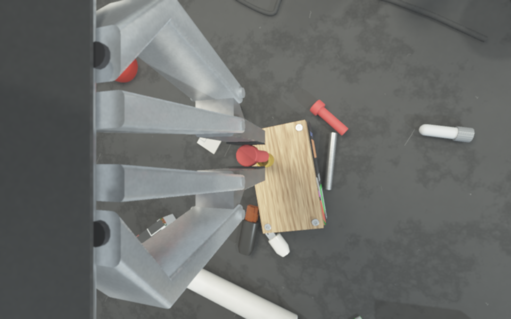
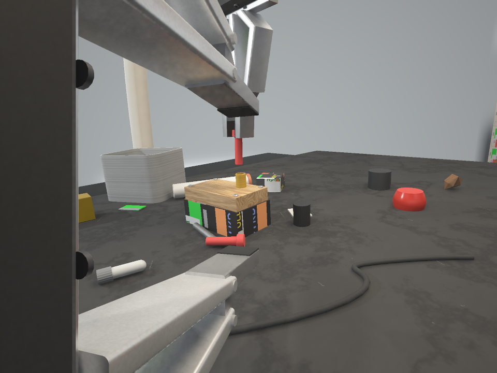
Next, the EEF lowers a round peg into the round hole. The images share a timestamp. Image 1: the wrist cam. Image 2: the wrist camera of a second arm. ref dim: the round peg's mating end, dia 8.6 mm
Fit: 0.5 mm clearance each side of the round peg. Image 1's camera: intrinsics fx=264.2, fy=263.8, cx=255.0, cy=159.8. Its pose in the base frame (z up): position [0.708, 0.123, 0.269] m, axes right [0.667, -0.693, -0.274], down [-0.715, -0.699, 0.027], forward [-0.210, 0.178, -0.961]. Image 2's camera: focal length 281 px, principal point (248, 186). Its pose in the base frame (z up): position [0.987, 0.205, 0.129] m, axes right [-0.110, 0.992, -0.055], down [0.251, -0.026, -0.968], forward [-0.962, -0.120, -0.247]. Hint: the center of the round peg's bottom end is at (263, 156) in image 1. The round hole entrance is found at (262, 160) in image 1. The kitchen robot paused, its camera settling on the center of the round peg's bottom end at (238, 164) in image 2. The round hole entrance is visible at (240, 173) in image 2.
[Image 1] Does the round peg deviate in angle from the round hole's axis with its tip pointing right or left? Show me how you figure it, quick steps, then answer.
Tip at (263, 156)
30 mm back along its center line: (250, 155)
If it were straight, that would be at (252, 156)
The difference has a component of 1.7 px left
At about 1.47 px/mm, that's 1.7 / 1.47 = 1.2 mm
Its tail end leans asin(1.2 / 30) = 2° that way, so its tip points right
Final answer: right
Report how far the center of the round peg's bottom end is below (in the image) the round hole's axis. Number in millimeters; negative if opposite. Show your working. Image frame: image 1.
Tip at (263, 156), round hole at (262, 160)
Gap along the axis ≈ 11.9 mm
Pushed straight in, it lands at (267, 156)
Its miss has a component of 4.4 px toward the top of the picture
Scale that way ≈ 1.24 px/mm
Offset = 4.4 / 1.24 = 3.5 mm
Final answer: -3.5
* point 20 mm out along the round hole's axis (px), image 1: (255, 161)
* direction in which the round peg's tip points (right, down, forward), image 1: [0.31, 0.00, 0.95]
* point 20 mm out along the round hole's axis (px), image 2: (239, 156)
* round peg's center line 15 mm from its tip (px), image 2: (238, 151)
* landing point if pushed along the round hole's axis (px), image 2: (239, 174)
